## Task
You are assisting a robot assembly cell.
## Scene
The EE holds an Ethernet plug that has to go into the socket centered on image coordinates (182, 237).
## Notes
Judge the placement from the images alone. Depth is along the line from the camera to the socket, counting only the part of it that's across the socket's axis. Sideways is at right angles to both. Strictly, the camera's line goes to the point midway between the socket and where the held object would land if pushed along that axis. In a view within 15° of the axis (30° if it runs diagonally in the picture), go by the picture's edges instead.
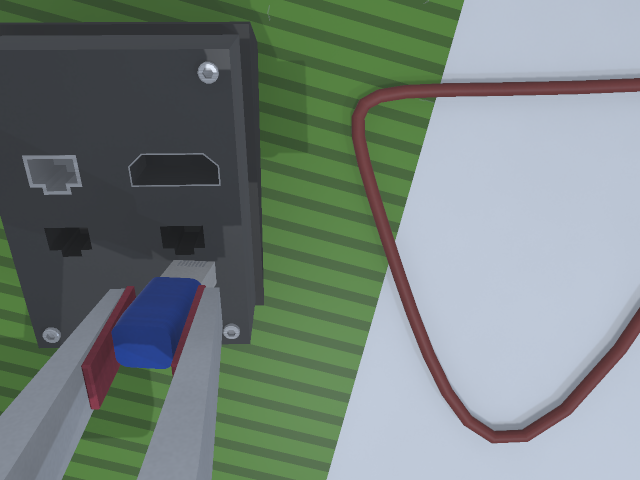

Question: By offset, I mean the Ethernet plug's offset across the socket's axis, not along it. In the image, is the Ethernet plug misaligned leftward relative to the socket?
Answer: No
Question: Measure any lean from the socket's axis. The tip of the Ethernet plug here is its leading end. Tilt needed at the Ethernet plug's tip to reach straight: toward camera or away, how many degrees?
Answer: Toward, 2°
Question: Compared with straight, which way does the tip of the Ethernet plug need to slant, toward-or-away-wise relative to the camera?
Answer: Toward the camera
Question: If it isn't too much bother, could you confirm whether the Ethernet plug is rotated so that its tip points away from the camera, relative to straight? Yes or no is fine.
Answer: Yes
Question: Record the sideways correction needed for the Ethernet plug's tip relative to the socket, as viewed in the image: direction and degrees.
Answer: Left, 9°
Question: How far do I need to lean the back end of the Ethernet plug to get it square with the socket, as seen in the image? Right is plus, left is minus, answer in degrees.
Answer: 9°
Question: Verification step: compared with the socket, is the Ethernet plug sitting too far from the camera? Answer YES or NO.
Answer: YES
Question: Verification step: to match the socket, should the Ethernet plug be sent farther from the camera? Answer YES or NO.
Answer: NO
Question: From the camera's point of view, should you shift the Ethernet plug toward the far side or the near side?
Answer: The near side
